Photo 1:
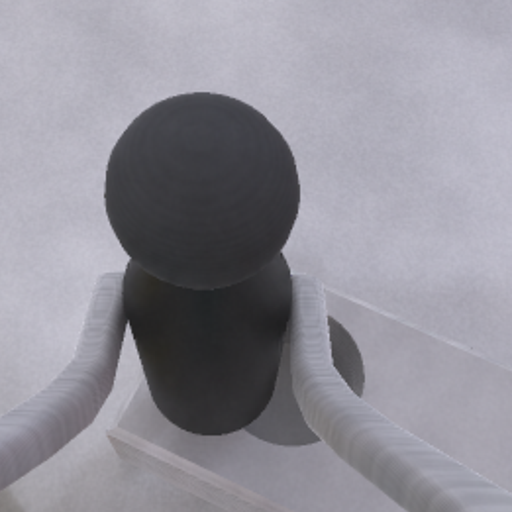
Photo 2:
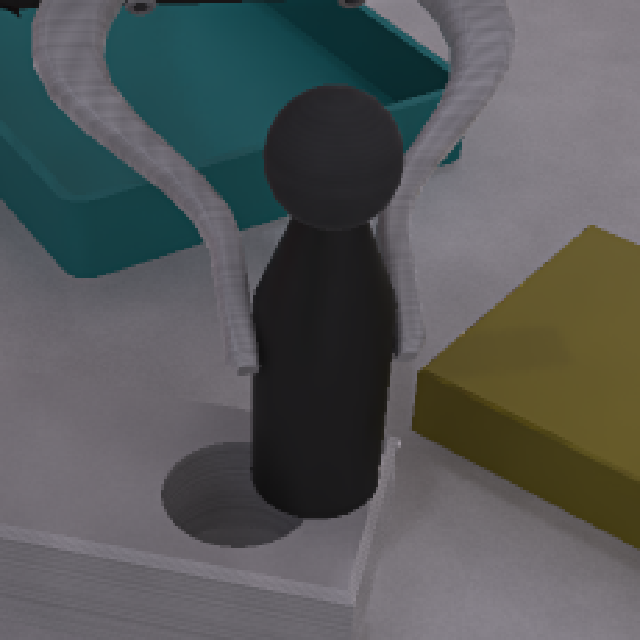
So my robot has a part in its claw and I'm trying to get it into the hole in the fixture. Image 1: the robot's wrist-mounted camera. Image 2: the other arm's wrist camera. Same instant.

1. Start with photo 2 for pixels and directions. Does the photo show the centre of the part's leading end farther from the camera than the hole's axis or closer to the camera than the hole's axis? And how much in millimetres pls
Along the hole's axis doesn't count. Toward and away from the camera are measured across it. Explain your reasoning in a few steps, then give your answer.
Photo 2: leading end at (315,475), hole at (237,492)
Photo 1: leading end at (212,373), hole at (290,372)
Let g be the gap along the axis, d the offset away from photo 2's camera, and s the offset to the right in photo 2
s ≈ 11.5 mm
In photo 2 it looks 2.6 mm out along the axis: 0.72 g + 0.7 d - 0.03 s = 2.6
In photo 1 it looks -2.9 mm out along the axis: 0.31 g - 0.95 d - 0.02 s = -2.9
Solving: g = 1.0 mm, d = 3.1 mm
So: farther, 3.1 mm
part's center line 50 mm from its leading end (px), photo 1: (204,213)
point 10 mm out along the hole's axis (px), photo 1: (295,351)
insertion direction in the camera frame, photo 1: [-0.05, 0.38, 0.93]
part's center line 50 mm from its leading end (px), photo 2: (332,186)
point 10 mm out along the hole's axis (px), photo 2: (238,443)
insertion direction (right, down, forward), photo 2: [-0.05, 0.69, 0.72]
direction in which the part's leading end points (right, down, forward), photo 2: [-0.05, 0.69, 0.72]
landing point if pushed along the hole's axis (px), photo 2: (314,480)
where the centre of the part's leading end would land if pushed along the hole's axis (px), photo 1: (212,375)

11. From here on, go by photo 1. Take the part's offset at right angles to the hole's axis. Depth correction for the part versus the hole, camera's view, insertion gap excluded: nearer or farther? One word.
farther

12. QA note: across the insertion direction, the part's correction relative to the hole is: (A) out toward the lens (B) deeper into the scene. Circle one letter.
B

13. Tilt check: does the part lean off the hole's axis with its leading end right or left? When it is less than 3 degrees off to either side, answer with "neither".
neither
